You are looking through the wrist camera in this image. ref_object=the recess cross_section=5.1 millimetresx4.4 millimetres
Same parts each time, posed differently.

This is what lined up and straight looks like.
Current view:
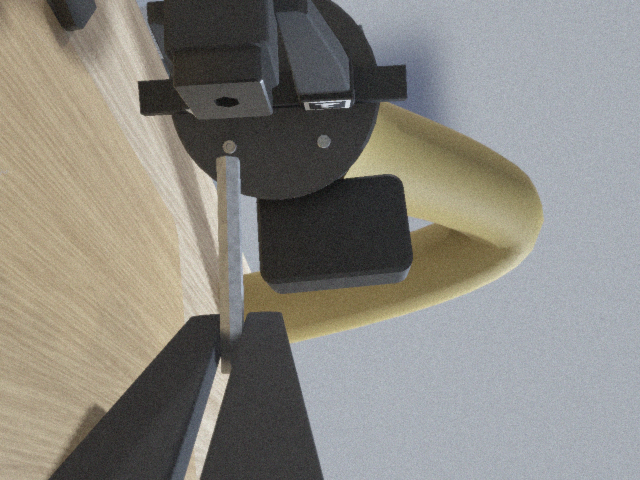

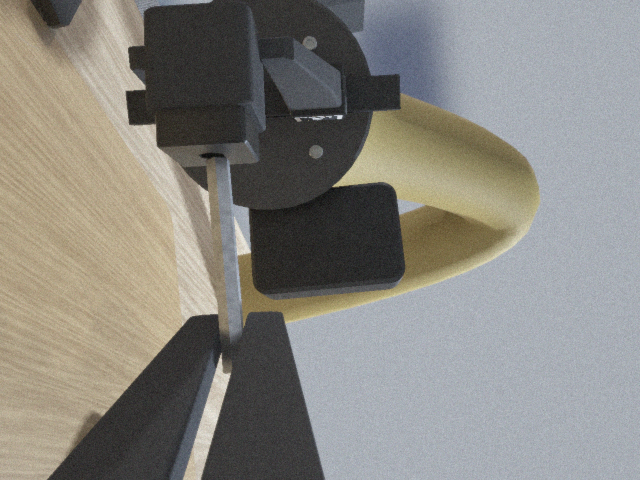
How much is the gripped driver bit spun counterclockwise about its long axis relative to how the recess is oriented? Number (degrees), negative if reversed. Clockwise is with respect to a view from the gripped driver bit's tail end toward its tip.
0
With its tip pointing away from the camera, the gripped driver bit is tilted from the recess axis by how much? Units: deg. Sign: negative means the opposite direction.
+5
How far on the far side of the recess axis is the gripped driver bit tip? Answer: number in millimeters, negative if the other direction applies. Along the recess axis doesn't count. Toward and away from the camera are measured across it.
0

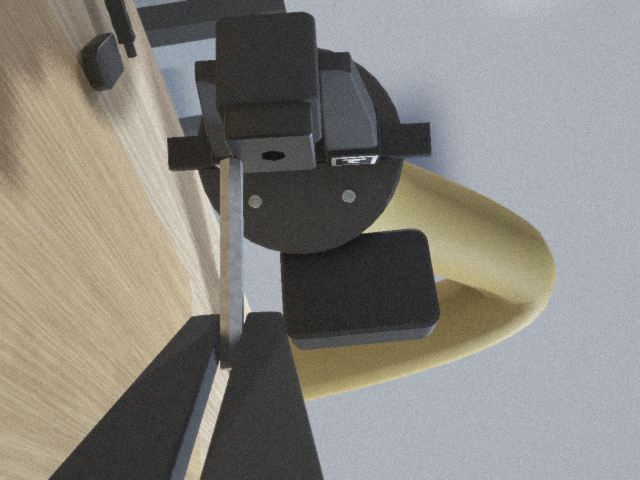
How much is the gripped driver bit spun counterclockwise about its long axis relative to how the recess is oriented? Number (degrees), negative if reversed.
0
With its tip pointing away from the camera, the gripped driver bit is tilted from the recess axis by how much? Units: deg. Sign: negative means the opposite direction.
0
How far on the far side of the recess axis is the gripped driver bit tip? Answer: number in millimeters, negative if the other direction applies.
+2

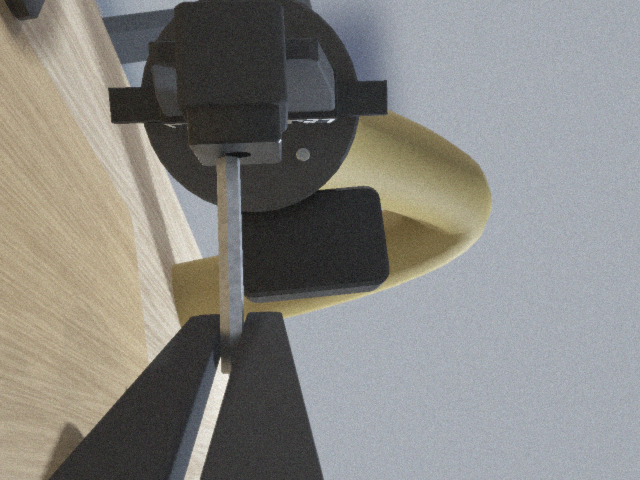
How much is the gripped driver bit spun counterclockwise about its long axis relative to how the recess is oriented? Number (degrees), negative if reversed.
+6
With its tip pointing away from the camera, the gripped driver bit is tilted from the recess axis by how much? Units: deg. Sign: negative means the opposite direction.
+4
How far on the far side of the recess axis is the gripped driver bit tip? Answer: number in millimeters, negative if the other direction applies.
+1

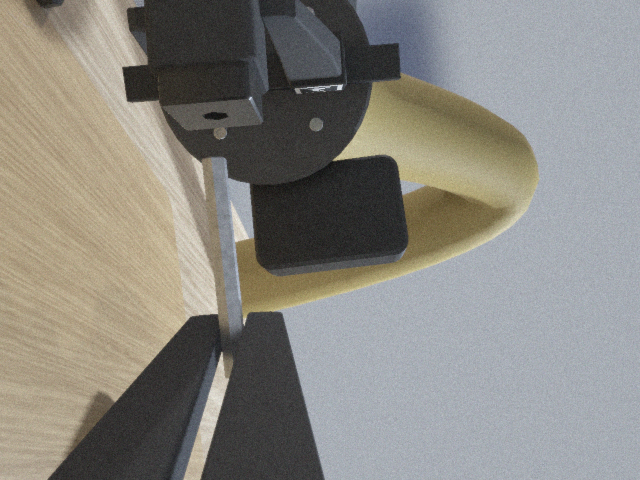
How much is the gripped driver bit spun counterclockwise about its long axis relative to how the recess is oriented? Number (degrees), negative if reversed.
0
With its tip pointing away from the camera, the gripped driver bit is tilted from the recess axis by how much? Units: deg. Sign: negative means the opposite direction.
-3
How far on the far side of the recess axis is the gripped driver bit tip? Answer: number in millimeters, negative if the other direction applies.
-3

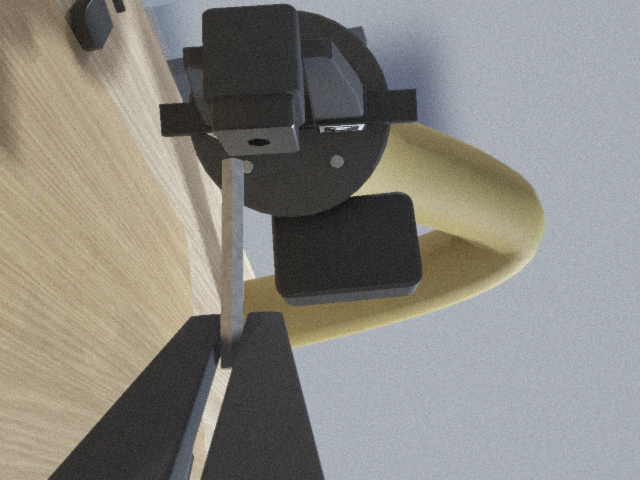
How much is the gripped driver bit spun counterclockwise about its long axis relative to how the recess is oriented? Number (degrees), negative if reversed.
-8
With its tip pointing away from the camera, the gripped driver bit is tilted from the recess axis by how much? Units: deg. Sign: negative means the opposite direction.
+6
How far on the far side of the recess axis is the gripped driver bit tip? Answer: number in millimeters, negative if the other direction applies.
-5

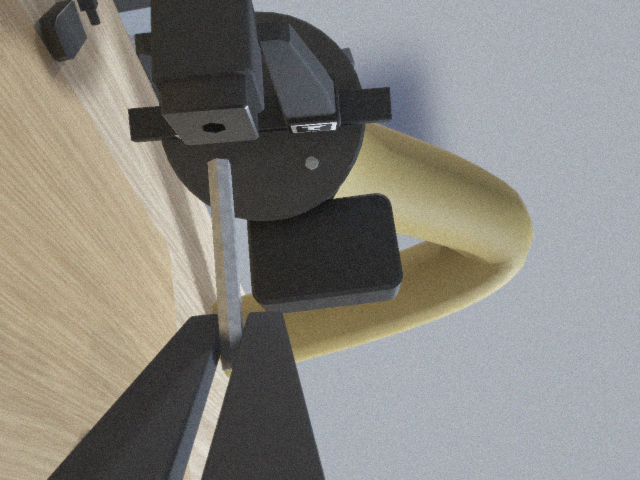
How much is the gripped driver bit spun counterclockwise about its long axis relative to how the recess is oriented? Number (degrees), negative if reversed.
+1
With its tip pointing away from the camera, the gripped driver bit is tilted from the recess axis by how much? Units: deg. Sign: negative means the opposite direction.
+3
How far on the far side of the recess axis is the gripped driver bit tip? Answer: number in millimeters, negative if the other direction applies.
-1
